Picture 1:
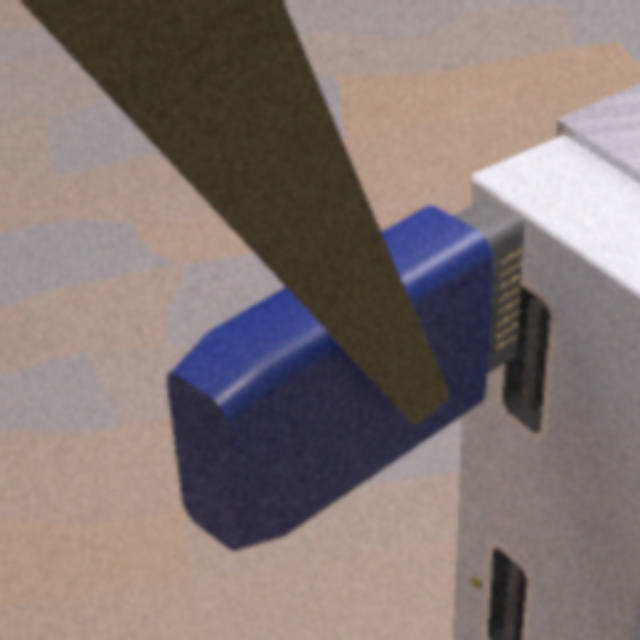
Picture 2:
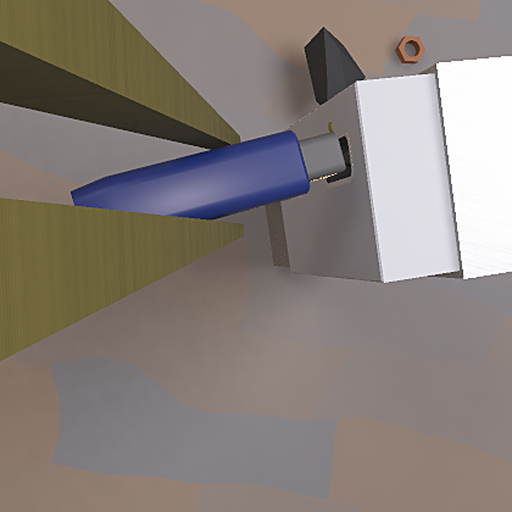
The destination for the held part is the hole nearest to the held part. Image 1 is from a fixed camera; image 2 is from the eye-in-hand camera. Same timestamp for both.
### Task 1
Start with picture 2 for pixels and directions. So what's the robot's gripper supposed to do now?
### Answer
Swing the held part's back end 8° up in the image, pivoting on its tip. Move the held part 1.0 mm down in the image and 14.4 mm farther from the camera. Then guide it straight in.
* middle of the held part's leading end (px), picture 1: (499, 279)
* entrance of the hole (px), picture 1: (525, 359)
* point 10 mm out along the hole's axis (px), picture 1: (464, 390)
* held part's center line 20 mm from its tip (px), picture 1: (378, 355)
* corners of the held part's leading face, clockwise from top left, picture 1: (480, 193), (526, 218), (517, 360), (474, 335)
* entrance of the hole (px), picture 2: (336, 160)
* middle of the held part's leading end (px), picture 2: (328, 156)
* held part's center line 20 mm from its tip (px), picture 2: (222, 184)
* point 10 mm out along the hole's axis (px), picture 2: (287, 166)
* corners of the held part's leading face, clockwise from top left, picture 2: (311, 144), (336, 130), (347, 170), (320, 179)
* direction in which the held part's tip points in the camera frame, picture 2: [0.93, -0.28, 0.24]
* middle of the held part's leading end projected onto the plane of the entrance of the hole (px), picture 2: (355, 153)
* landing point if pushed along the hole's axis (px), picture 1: (533, 263)
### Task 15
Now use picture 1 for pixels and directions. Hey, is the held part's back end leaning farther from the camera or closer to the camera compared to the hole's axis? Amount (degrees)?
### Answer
5° closer
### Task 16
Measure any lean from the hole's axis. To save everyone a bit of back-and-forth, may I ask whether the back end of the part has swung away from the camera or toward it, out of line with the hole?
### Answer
Toward
